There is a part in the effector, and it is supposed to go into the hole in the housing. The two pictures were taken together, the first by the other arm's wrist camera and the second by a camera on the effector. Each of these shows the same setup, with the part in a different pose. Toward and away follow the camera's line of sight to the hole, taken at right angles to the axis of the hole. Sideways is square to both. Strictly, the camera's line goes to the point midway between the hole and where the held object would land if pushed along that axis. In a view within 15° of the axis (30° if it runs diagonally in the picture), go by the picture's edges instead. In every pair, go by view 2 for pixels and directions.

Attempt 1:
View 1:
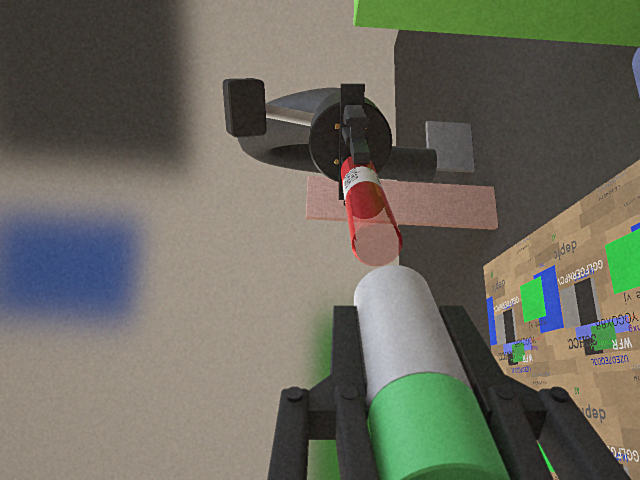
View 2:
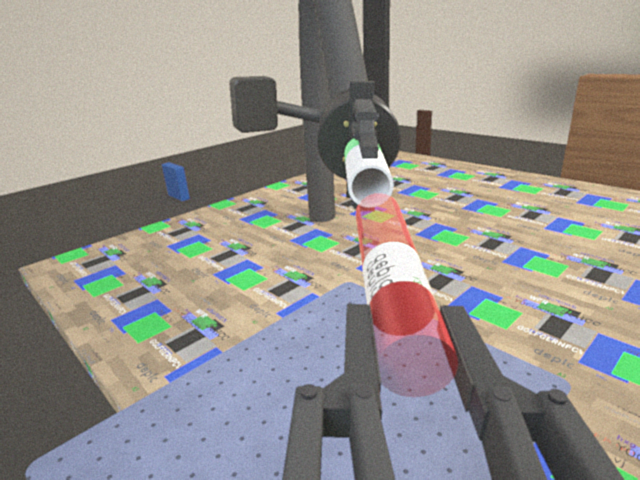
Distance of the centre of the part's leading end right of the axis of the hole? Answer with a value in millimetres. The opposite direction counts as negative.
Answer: 0.0
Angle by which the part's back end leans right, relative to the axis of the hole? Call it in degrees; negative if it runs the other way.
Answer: 0.0
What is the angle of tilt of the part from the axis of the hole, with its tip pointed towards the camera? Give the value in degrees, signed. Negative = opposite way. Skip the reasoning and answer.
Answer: 0.0
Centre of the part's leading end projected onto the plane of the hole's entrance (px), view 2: (370, 186)
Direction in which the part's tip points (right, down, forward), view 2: [0.02, -0.44, 0.90]

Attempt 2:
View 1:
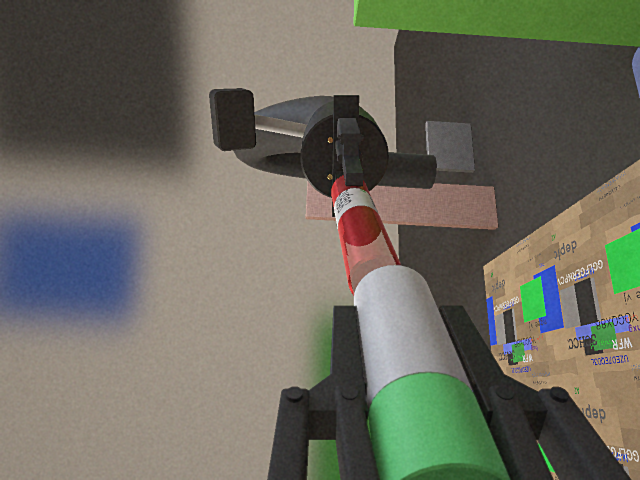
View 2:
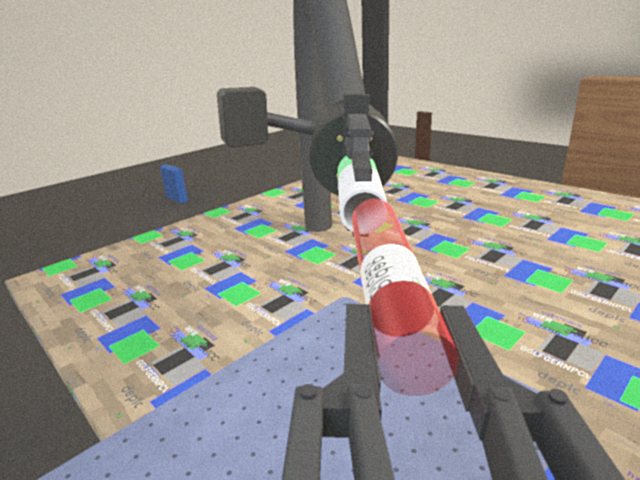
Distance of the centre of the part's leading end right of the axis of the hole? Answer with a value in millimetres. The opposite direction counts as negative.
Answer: 4.7
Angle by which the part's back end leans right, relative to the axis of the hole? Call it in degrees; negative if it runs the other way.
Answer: 1.6
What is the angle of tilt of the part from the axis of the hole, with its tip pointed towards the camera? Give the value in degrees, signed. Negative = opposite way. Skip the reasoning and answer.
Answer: -1.8
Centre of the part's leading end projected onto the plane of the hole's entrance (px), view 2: (370, 206)
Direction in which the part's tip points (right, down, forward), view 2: [0.00, -0.41, 0.91]

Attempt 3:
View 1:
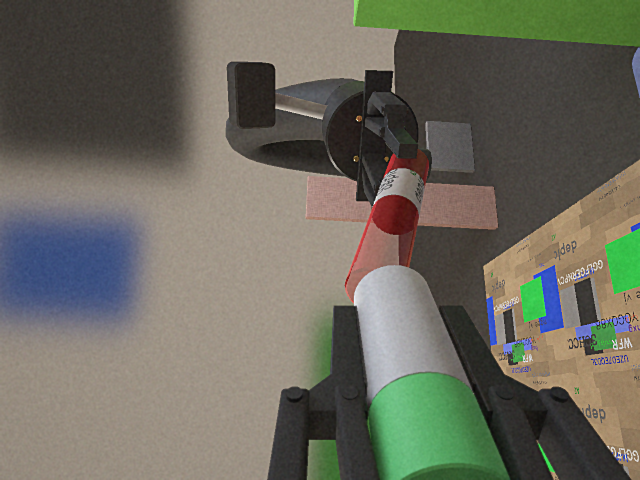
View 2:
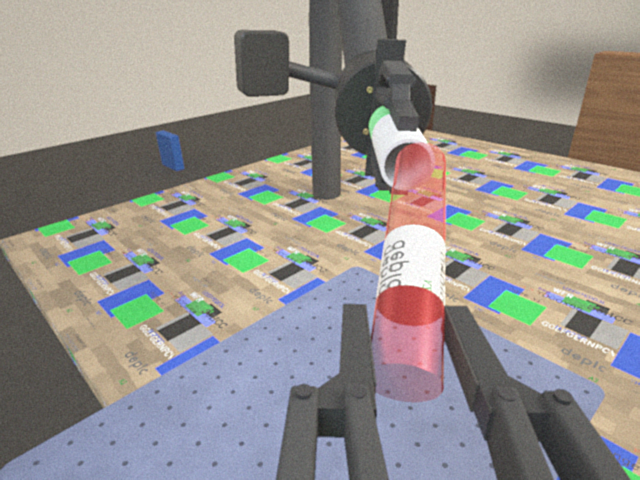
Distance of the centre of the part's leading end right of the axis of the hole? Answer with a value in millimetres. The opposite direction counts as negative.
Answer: 7.0
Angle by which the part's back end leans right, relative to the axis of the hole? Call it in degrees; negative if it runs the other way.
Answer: -17.1
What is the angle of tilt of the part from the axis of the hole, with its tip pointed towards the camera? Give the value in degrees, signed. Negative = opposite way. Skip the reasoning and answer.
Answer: 8.9
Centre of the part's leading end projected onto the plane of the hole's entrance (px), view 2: (417, 155)
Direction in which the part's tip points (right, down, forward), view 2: [0.20, -0.70, 0.68]

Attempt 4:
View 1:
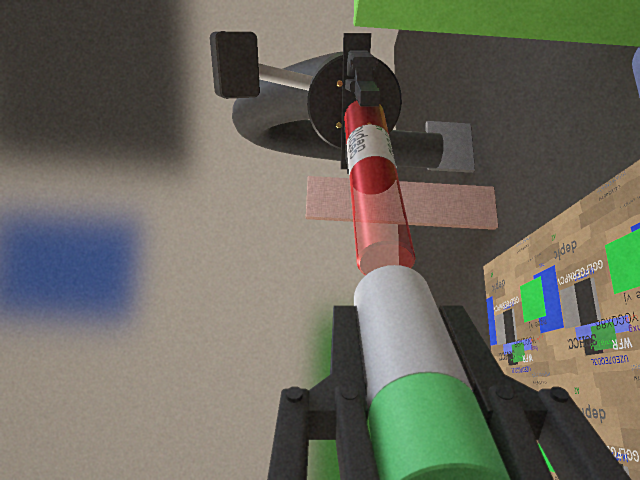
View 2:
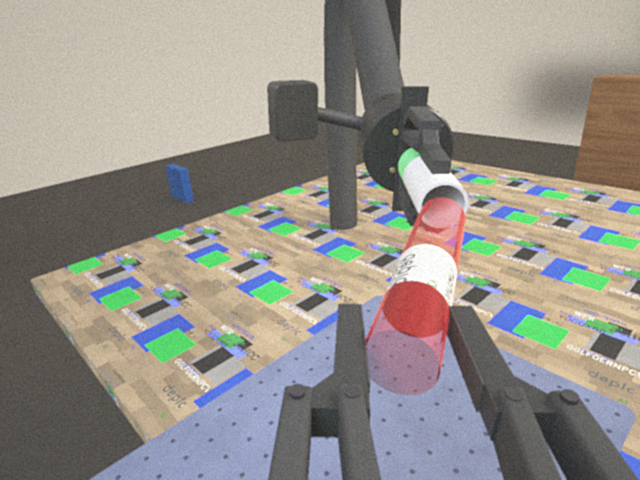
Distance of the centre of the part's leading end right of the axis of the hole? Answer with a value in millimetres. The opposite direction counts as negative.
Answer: -4.5
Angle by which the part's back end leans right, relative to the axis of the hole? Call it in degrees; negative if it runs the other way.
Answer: -15.4
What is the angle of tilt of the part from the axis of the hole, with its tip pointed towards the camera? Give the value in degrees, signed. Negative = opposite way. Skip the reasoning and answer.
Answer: -11.2
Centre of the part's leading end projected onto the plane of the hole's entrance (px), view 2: (434, 205)
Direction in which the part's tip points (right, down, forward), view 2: [0.35, -0.41, 0.85]

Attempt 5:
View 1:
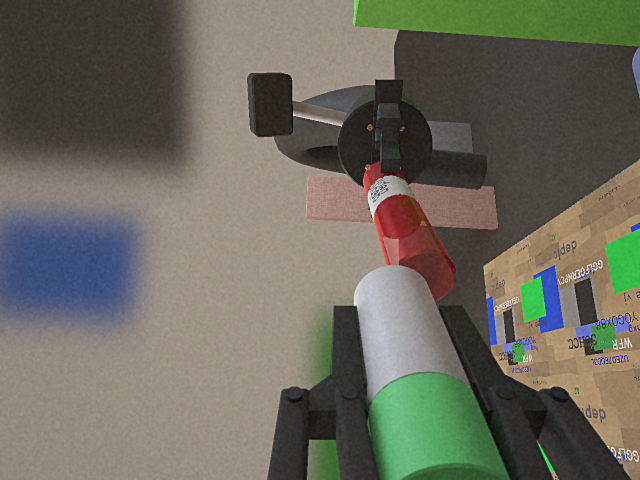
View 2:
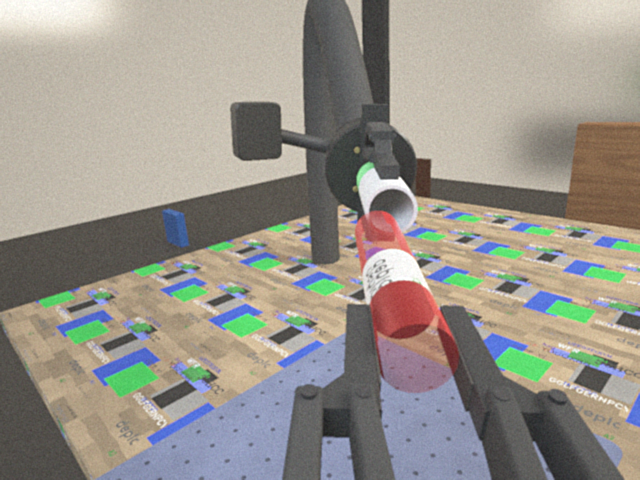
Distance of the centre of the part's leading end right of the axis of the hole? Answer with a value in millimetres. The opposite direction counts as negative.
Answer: -12.6
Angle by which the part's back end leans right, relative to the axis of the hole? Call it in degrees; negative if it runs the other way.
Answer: 0.0
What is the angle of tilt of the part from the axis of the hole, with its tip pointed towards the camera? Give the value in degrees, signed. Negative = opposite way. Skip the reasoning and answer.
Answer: 0.0
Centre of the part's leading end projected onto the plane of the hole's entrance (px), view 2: (376, 230)
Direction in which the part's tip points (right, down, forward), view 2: [0.02, -0.34, 0.94]

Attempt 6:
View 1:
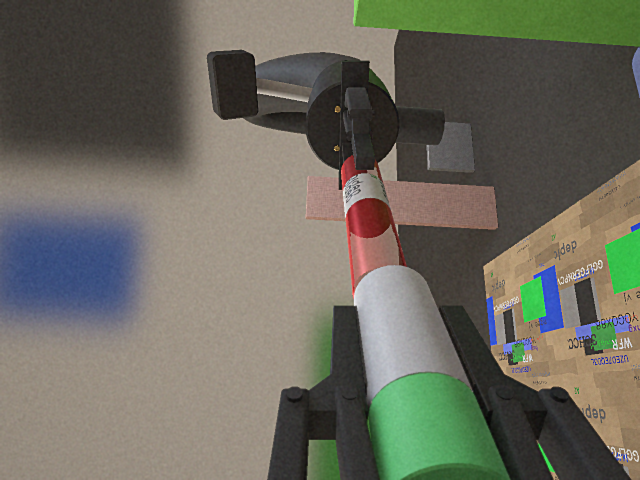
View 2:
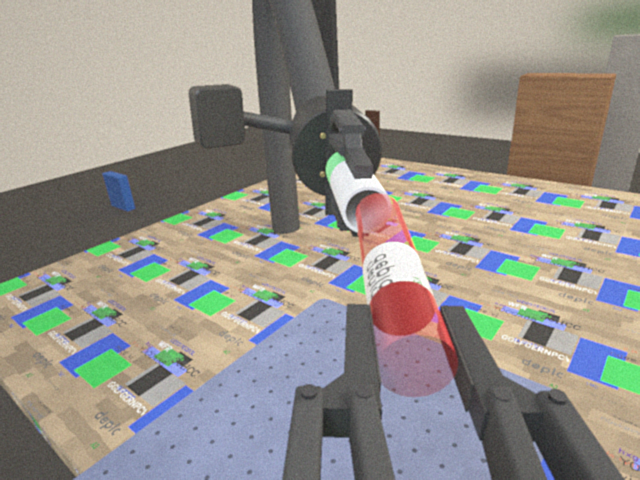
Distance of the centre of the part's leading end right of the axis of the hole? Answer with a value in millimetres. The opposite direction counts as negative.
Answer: 4.6
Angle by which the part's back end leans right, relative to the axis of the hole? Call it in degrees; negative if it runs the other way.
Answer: -6.2
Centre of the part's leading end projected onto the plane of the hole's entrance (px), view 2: (373, 206)
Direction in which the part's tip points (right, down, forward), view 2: [0.02, -0.44, 0.90]
